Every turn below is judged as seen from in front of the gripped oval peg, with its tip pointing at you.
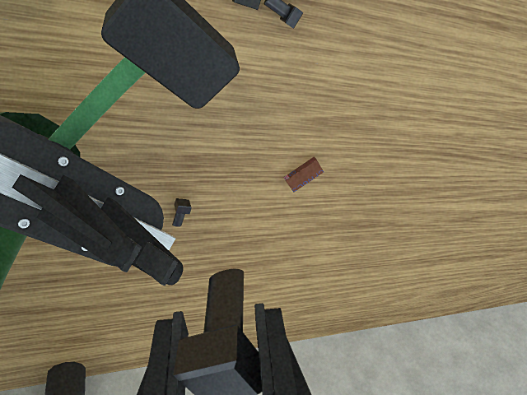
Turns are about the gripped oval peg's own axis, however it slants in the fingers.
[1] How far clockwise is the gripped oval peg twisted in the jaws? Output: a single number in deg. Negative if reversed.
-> 20
